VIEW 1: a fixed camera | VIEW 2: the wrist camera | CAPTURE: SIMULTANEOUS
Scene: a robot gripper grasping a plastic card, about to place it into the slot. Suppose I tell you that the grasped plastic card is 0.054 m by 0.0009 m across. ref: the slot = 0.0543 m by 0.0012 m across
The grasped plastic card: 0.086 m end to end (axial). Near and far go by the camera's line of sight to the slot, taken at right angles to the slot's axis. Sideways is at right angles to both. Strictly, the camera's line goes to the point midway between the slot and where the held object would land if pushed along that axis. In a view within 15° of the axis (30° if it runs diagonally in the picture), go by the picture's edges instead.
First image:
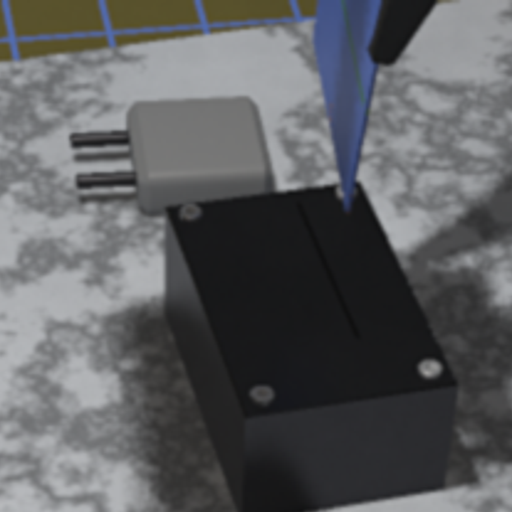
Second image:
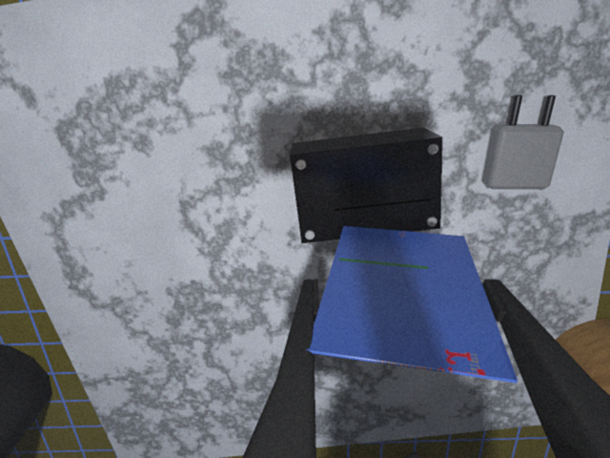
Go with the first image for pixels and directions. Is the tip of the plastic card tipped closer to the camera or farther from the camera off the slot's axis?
farther
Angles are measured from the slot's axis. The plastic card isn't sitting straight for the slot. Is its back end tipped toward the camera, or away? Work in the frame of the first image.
Toward
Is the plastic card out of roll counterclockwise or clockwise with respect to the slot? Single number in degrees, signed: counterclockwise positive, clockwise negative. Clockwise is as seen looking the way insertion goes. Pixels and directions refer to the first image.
-7
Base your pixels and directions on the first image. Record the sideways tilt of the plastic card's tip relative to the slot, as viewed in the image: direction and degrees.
Left, 4°
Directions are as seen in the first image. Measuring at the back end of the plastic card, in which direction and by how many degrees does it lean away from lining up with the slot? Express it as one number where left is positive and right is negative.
-4°
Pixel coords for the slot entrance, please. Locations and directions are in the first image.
(327, 268)
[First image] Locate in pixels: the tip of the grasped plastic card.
(330, 123)
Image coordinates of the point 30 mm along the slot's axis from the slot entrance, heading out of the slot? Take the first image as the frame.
(334, 168)
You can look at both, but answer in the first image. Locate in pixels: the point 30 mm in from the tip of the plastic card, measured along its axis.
(347, 28)
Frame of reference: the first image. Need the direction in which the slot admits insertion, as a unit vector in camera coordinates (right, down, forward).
[-0.04, 0.63, 0.77]
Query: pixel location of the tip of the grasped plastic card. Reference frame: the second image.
(402, 231)
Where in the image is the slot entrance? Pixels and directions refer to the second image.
(382, 204)
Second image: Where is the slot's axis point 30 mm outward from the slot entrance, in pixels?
(393, 224)
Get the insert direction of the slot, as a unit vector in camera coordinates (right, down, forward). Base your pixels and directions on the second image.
[0.00, -0.39, 0.92]
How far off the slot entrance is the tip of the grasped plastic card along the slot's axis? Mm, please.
41.9 mm
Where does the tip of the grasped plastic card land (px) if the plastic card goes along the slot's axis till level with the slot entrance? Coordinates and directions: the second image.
(384, 202)
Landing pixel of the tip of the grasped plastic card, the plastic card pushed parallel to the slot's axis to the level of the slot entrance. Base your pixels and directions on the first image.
(320, 265)
